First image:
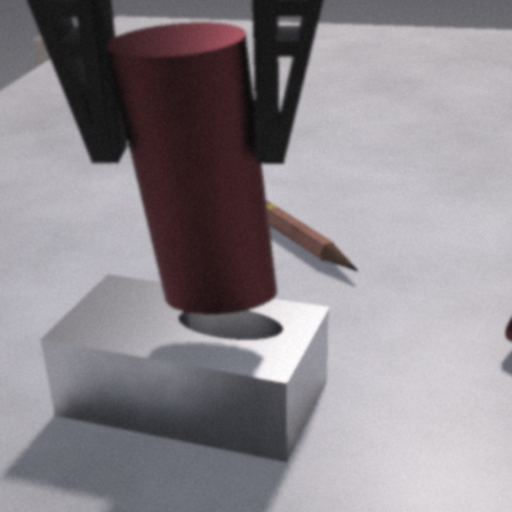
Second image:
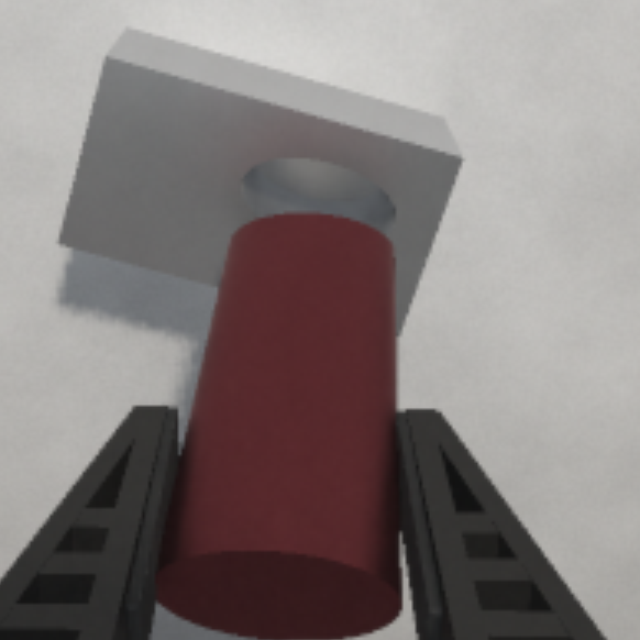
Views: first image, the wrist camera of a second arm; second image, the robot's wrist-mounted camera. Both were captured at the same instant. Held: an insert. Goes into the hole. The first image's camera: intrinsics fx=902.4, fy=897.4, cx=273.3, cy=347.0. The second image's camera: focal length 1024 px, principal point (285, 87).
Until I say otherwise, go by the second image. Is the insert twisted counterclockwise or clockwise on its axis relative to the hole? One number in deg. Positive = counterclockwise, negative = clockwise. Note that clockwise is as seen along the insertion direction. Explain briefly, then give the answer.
Across its leading end, its midline runs from (230, 245) to (393, 253)
Matched to the hole, that would run from (232, 227) to (389, 271)
So it's rolled about 16° counterclockwise
=> 16
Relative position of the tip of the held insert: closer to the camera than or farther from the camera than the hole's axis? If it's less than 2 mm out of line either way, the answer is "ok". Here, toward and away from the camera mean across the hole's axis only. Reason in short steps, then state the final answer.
The second image: leading end at (311, 249), hole at (319, 202)
The first image: leading end at (221, 294), hole at (230, 323)
Let g be the gap along the axis, d the offset away from the second image's camera, and s the offset to the right in the second image
s ≈ -1.7 mm
In the second image it looks 7.7 mm out along the axis: 0.37 g + 0.93 d + 0.01 s = 7.7
In the first image it looks 7.0 mm out along the axis: 0.86 g - 0.51 d - 0.02 s = 7.0
Solving: g = 10.5 mm, d = 4.1 mm
=> farther
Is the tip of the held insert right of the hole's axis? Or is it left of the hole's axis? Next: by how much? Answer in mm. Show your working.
Leading end at (311, 249), hole at (319, 202)
Gap along the axis ≈ 10.5 mm
Pushed straight in, it lands at (310, 224)
Its miss has a component of 9.9 px left
Scale that way ≈ 5.75 px/mm
Offset = 9.9 / 5.75 = 1.7 mm
=> left, 1.7 mm
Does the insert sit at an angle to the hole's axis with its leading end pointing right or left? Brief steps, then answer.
Leading end at (311, 249)
50 mm back along its center line: (286, 490)
If it were straight, that would be at (318, 427)
The difference has a component of 35.6 px left
At about 8.38 px/mm, that's 35.6 / 8.38 = 4.2 mm
Its rear end leans asin(4.2 / 50) = 5° that way, so its leading end points right
=> right
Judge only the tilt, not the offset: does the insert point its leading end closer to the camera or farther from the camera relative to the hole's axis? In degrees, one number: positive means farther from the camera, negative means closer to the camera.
-11
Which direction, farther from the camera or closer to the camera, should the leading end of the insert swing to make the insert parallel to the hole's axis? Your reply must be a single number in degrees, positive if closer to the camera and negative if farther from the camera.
-11
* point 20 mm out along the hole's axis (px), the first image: (226, 251)
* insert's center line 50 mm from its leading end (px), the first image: (187, 107)
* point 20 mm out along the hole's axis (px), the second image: (322, 250)
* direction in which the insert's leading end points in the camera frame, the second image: [0.08, -0.44, 0.89]
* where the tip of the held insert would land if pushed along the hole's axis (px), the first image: (223, 331)
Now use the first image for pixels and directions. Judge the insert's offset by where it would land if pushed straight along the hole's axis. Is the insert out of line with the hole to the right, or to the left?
left
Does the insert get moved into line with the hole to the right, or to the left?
right
